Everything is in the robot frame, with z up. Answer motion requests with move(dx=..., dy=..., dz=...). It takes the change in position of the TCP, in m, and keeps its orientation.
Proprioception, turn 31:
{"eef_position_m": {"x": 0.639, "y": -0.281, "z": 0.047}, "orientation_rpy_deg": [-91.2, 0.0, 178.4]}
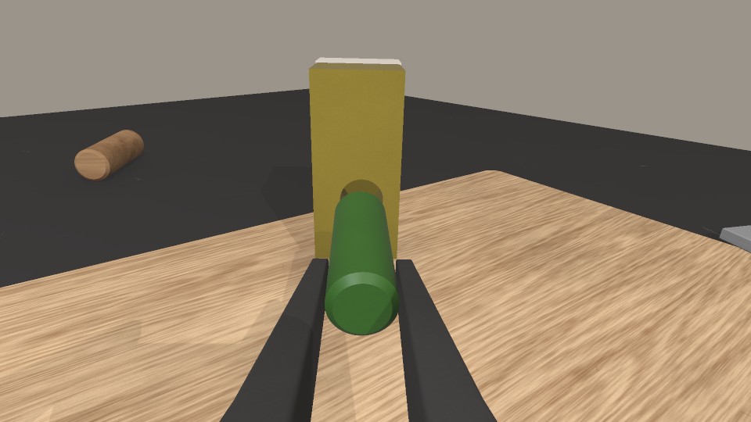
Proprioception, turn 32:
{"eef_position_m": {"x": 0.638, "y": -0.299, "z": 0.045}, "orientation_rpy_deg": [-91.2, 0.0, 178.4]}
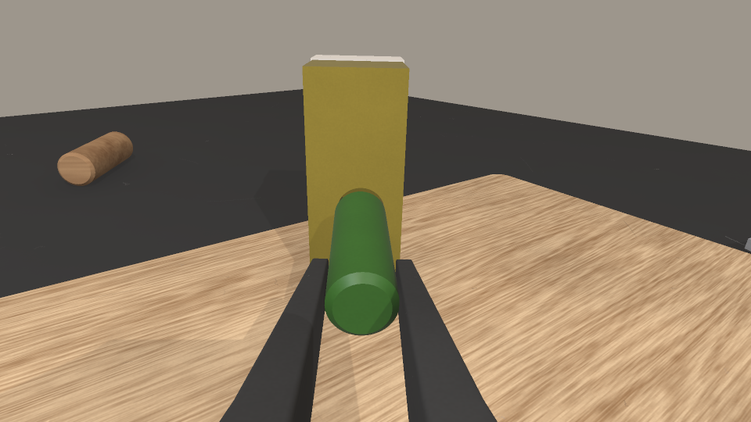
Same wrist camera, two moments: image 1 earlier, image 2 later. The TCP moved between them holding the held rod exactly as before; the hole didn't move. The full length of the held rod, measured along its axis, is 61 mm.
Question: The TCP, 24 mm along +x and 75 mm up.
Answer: move(dx=0.024, dy=0.000, dz=0.075)
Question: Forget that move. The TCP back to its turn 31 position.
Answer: move(dx=0.001, dy=0.018, dz=0.002)
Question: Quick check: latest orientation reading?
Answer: [-91.2, 0.0, 178.4]
